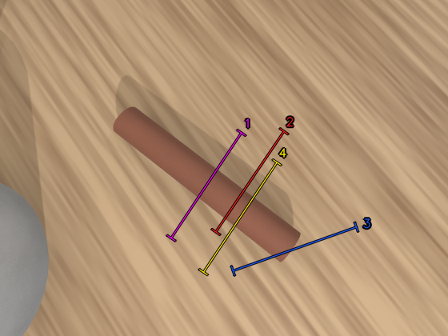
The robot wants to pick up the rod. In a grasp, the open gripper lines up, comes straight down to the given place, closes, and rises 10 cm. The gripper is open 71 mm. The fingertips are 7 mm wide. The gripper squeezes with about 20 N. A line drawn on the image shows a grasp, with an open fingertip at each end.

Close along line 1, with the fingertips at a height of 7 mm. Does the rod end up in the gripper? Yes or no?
Yes
